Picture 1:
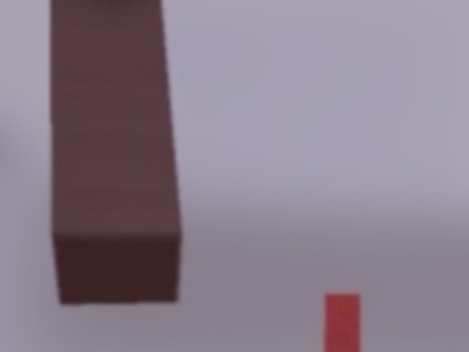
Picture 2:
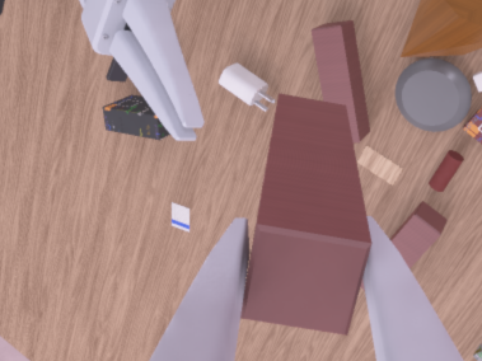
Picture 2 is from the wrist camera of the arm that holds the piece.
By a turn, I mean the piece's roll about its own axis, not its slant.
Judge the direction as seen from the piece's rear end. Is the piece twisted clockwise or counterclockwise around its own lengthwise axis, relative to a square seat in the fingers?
clockwise

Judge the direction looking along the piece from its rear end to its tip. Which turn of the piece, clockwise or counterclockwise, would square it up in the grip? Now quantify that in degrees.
counterclockwise, 11°

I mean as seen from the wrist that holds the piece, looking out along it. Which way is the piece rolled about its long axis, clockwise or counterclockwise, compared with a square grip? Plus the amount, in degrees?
clockwise, 11°

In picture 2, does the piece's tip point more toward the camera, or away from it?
away
